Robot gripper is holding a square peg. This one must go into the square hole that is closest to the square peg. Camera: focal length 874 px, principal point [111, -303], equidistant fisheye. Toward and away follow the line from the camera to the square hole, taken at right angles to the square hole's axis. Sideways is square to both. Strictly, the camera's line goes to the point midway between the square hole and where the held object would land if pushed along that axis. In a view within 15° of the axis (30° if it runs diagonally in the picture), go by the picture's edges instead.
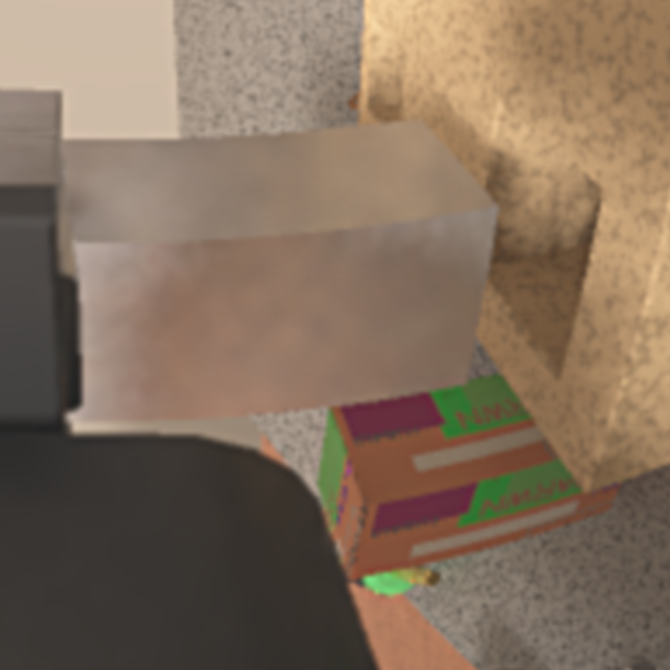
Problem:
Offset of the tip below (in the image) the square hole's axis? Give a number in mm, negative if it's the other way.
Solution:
-1.4
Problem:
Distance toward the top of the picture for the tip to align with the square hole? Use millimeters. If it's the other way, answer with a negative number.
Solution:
-1.4
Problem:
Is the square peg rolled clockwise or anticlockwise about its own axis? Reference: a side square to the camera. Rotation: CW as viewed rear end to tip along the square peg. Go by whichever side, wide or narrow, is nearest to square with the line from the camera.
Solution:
clockwise
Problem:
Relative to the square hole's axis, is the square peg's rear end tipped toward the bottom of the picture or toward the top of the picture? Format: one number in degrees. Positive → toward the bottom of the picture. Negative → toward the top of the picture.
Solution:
-1
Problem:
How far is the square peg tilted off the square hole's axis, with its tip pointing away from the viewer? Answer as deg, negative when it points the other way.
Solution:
-1
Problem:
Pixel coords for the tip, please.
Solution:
[444, 247]
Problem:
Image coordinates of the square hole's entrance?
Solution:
[529, 236]
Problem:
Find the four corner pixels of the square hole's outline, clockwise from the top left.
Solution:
[497, 105], [599, 191], [557, 376], [474, 269]
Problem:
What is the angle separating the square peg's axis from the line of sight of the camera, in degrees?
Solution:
70°
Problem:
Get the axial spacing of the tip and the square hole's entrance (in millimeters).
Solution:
17.3 mm
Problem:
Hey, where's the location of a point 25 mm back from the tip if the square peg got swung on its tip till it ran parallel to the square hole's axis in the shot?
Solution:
[319, 266]
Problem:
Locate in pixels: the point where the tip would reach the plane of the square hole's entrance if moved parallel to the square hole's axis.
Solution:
[524, 231]
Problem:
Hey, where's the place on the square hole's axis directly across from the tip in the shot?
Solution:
[449, 253]
